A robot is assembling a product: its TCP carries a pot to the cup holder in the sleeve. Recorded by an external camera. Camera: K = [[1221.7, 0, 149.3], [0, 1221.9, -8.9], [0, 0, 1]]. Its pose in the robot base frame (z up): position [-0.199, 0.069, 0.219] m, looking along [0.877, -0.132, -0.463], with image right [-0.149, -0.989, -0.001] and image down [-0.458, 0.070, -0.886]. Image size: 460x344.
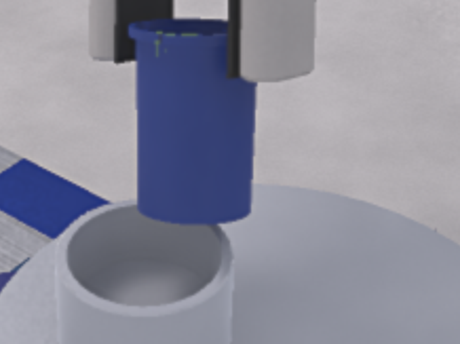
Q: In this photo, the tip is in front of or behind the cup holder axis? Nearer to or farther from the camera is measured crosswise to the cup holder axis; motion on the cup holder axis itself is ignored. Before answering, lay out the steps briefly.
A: Tip at (194, 208), cup holder at (144, 252)
Gap along the axis ≈ 5.5 mm
Pushed straight in, it lands at (193, 229)
Its miss has a component of 24.2 px away from the viewer
Scale that way ≈ 3.02 px/mm
Offset = 24.2 / 3.02 = 8.0 mm
Answer: Behind
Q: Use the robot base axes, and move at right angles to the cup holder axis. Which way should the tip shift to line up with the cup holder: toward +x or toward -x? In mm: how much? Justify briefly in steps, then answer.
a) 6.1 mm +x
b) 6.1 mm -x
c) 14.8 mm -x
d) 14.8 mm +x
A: Move to the right ≈ -10.5 mm, along [-0.17, -0.99, 0.00]
Move away from the viewer ≈ -8.0 mm, along [0.99, -0.17, 0.00]
x: -10.5 × -0.17 + -8.0 × 0.99 = -6.1 mm
Answer: b
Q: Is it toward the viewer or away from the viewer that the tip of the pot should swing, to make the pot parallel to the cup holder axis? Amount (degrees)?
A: Away, 22 degrees
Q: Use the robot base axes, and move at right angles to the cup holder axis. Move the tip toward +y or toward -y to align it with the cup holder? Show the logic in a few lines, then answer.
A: Move to the right ≈ -10.5 mm, along [-0.17, -0.99, 0.00]
Move away from the viewer ≈ -8.0 mm, along [0.99, -0.17, 0.00]
y: -10.5 × -0.99 + -8.0 × -0.17 = 11.8 mm
Answer: +y
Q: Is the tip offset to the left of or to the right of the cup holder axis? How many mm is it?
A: Right, 10.5 mm
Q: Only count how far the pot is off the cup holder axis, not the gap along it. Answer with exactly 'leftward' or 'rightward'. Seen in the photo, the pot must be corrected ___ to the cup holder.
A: leftward
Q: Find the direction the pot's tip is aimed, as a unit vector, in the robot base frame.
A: [-0.37, 0.07, -0.93]
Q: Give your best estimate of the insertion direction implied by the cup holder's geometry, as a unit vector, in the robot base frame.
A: [0.00, 0.00, -1.00]
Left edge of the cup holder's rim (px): (66, 251)
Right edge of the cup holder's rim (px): (222, 253)
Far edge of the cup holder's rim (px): (146, 204)
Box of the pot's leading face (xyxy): [137, 193, 250, 225]
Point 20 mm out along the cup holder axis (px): (144, 175)
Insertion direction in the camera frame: [0.00, 0.89, 0.46]
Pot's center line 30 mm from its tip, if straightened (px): (196, 89)
